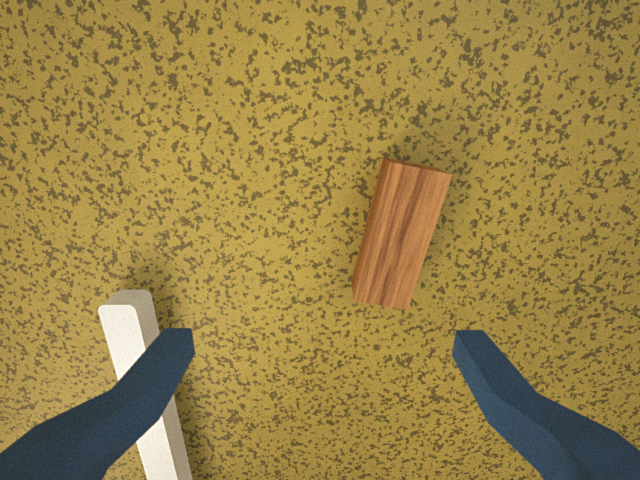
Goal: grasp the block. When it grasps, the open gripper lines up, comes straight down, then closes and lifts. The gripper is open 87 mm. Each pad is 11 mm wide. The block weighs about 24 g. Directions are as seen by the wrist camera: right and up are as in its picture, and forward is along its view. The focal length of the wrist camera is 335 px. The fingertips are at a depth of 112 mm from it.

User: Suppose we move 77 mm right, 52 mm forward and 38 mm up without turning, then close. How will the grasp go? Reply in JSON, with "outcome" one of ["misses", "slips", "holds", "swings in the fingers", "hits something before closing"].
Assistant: {"outcome": "hits something before closing"}

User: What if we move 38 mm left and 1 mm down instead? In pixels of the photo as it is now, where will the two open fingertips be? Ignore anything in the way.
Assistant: (80, 346) and (339, 347)

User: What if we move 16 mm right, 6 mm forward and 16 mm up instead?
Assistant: (243, 291) and (491, 292)
